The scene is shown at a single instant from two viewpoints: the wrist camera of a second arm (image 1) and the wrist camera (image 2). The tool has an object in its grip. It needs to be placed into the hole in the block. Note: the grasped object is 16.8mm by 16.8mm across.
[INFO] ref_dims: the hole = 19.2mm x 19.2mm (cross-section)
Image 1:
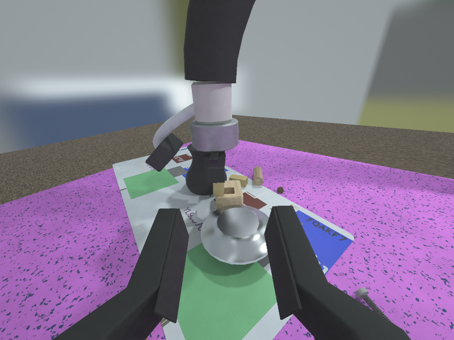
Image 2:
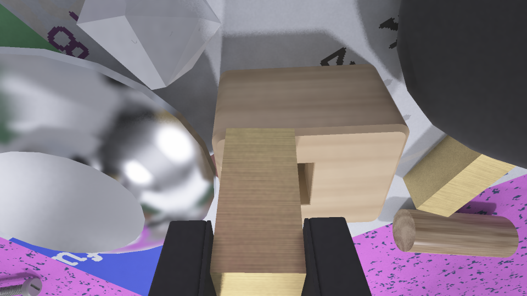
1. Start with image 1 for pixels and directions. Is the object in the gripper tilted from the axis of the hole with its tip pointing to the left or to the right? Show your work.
Tip at [218, 192]
10 mm back along its center line: [218, 187]
If it were straight, that would be at [218, 187]
The difference has a component of 0.5 px to the right
At about 0.63 px/mm, that's 0.5 / 0.63 = 0.8 mm
Its tail end leans asin(0.8 / 10) = 5° that way, so its tip points to the left
Answer: Left
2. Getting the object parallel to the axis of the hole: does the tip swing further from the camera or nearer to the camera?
Nearer
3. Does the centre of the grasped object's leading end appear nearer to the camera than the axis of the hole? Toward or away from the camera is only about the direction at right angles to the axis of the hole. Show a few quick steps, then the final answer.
Image 1: tip at [218, 192], hole at [228, 190]
Image 2: tip at [260, 150], hole at [280, 186]
Let g be the gap along the axis, d the offset away from image 1's camera, and s the offset to the right in image 1
s ≈ -16.4 mm
In image 1 it looks -2.4 mm out along the axis: 0.83 g + 0.55 d + 0.02 s = -2.4
In image 2 it looks -4.4 mm across the axis (right is positive): 1.0 d - 0.06 s = -4.4
Solving: g = 1.1 mm, d = -5.4 mm
Answer: Yes
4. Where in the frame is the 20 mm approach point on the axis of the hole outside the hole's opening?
[228, 180]
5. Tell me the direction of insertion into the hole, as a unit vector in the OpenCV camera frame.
[0.04, 0.89, 0.45]
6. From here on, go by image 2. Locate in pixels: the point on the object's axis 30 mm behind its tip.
[258, 259]
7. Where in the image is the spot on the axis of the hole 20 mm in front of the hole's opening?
[285, 246]
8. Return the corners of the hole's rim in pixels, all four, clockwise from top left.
[246, 166], [314, 163], [309, 204], [250, 206]
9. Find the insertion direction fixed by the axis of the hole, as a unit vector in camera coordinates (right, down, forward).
[-0.02, -0.68, 0.73]
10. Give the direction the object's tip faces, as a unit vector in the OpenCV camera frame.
[0.01, -0.74, 0.68]
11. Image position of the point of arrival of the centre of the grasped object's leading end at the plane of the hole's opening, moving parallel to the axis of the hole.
[260, 147]
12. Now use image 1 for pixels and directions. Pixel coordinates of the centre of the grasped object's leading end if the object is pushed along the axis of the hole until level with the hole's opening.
[218, 192]
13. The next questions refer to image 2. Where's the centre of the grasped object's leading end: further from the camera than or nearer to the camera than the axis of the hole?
Nearer
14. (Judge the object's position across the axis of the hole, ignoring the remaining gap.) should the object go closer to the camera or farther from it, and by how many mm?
farther from the camera, 16.6 mm
